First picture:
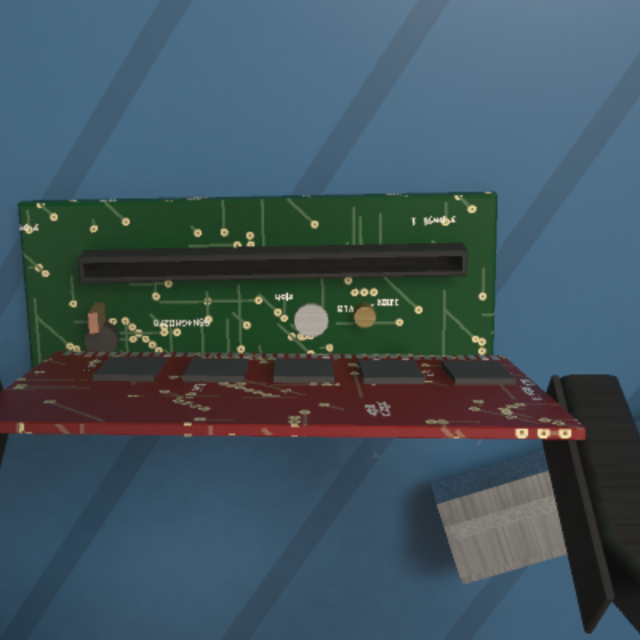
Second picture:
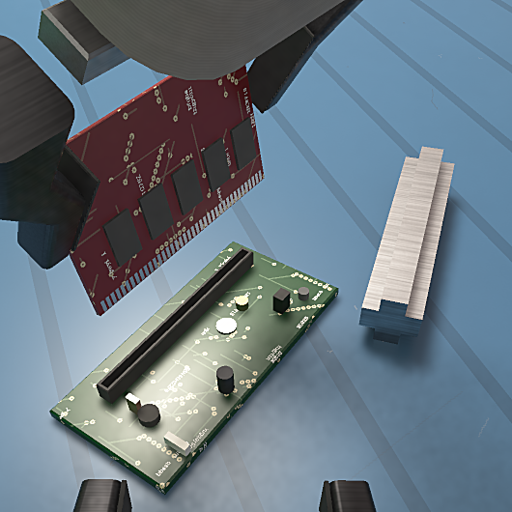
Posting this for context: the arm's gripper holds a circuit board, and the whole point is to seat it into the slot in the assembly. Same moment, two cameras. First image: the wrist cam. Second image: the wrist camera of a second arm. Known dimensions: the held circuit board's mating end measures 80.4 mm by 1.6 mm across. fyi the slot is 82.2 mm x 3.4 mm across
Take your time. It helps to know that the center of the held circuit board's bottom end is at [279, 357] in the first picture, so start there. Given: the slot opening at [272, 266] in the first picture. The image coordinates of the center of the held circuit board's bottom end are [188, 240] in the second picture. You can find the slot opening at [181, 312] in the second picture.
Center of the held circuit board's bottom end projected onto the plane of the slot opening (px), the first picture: [282, 297]
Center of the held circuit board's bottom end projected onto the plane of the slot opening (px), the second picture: [198, 316]
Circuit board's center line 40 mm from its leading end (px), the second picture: [153, 118]
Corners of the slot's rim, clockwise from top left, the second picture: [100, 383], [242, 249], [248, 252], [107, 387]
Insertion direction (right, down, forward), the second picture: [0.05, 0.62, 0.79]
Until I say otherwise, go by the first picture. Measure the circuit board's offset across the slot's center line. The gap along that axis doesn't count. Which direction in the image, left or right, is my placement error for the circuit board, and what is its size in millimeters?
Right, 2.5 mm
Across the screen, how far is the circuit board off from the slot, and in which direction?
2.5 mm to the right
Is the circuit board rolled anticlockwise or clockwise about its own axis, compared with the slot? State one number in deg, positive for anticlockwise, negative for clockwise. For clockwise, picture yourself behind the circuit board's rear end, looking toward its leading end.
-2
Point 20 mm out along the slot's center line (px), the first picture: [270, 294]
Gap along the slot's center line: 35.7 mm
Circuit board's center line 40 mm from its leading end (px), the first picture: [273, 415]
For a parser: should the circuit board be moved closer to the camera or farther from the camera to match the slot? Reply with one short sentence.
It should be moved closer to the camera.
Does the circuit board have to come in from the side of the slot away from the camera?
Yes
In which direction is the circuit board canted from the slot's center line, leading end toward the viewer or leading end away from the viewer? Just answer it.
Away
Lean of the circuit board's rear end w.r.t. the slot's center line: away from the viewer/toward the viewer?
Toward
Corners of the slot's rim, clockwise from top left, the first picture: [84, 262], [461, 255], [461, 270], [85, 277]
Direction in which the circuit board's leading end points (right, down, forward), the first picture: [0.01, -0.04, 1.00]
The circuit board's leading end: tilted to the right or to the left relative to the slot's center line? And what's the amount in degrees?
Right, 1 degree
